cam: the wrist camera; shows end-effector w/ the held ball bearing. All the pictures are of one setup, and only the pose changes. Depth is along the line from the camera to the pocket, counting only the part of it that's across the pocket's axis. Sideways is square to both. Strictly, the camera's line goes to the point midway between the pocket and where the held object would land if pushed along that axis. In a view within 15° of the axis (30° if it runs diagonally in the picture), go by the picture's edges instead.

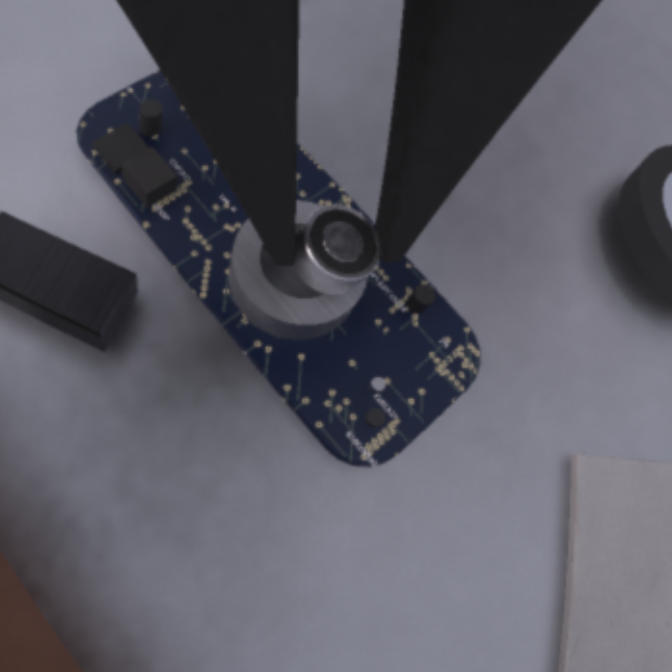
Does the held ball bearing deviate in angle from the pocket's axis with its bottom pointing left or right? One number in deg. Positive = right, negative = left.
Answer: -9

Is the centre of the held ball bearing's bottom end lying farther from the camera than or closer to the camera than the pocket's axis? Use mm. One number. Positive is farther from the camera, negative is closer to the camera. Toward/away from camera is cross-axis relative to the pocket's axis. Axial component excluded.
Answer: 2

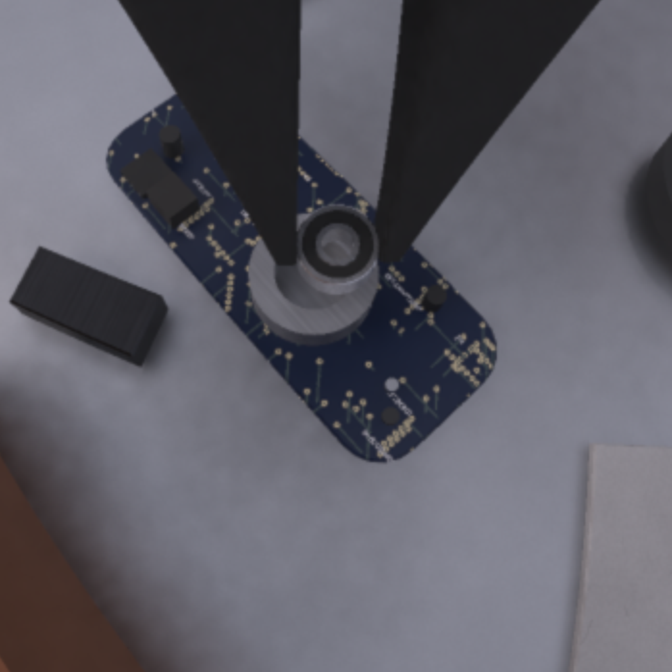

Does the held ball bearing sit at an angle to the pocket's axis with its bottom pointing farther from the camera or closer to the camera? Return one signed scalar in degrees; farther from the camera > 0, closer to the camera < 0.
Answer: 6

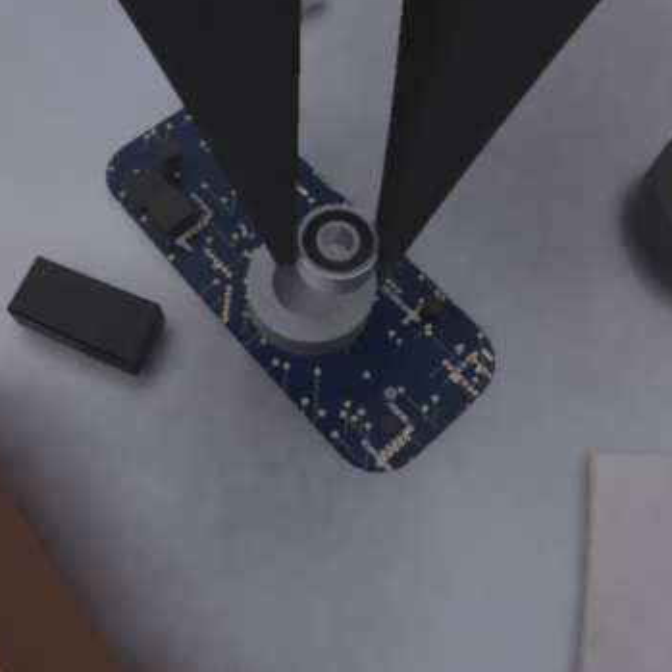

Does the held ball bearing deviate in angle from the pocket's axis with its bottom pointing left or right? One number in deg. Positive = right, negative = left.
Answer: 0

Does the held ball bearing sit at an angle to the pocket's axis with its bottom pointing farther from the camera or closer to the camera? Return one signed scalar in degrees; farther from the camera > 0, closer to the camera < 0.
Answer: 0

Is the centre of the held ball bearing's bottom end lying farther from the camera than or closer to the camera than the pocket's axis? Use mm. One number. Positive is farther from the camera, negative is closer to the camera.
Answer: 1

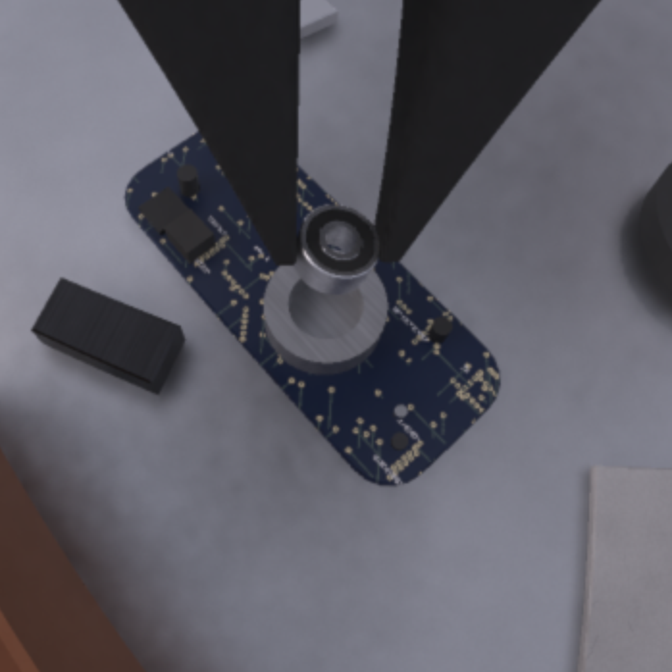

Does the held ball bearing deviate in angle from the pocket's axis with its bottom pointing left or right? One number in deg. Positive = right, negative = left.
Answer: -10

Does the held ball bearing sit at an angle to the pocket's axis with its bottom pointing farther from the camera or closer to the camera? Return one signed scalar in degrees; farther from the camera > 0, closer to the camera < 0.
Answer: -3

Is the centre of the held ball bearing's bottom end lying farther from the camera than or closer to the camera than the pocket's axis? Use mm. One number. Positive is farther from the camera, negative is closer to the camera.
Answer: 2

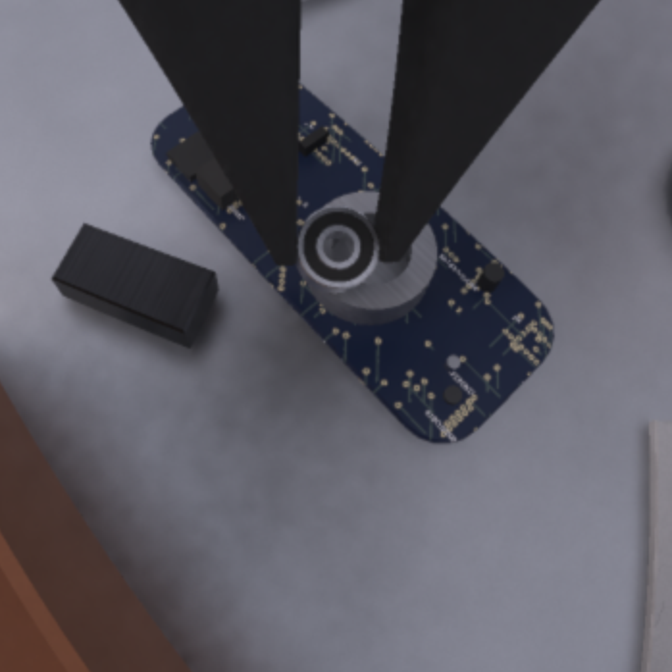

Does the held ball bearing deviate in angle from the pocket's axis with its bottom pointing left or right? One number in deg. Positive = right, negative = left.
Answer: -6

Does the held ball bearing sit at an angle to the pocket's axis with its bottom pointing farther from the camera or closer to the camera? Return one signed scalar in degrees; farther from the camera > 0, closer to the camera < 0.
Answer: 17

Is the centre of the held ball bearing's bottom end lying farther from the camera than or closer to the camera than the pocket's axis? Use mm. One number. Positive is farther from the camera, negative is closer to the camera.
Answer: -5
